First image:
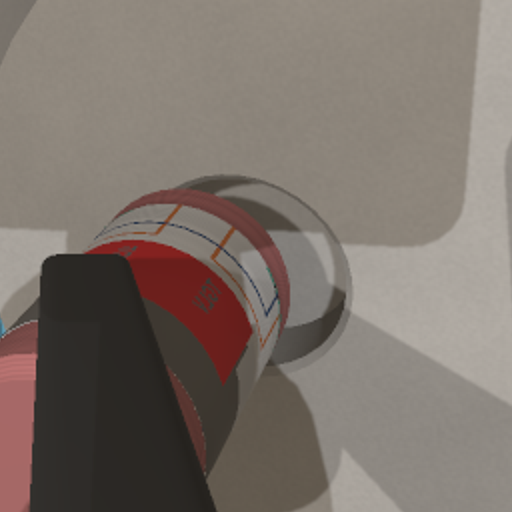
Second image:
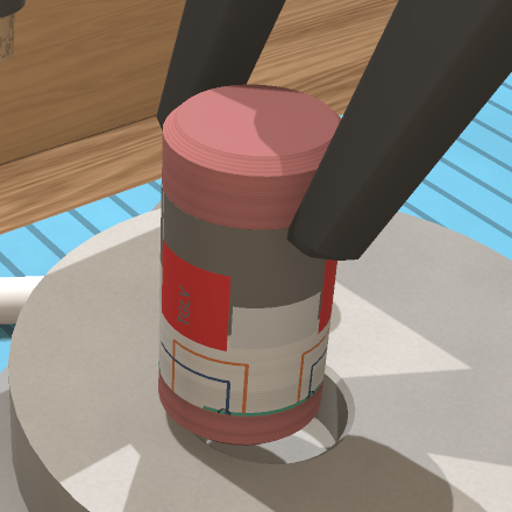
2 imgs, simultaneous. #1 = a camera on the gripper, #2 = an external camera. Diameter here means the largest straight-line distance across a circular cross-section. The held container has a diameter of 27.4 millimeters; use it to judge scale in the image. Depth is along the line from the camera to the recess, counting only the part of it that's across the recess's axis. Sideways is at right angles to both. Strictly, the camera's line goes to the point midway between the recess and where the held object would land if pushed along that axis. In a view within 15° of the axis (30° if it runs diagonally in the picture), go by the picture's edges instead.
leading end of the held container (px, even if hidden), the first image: x=195, y=277
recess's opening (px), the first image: x=239, y=278
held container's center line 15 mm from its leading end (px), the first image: x=161, y=324
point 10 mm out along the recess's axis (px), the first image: x=219, y=313
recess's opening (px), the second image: x=265, y=400
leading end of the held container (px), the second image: x=238, y=399
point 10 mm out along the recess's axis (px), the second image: x=271, y=355
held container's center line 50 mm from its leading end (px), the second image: x=256, y=132
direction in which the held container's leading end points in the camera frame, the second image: [-0.01, 0.82, 0.58]
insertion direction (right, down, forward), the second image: [-0.05, 0.78, 0.62]
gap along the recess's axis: 2.4 mm
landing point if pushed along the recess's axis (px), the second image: x=237, y=410
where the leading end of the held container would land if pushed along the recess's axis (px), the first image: x=200, y=269
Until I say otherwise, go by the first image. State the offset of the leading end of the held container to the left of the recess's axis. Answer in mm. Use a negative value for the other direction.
5.2
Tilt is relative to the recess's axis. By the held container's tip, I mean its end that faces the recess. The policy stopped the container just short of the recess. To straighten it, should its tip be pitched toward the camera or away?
Its tip should be pitched toward the camera.
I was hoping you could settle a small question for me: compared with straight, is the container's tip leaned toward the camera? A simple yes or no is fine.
No
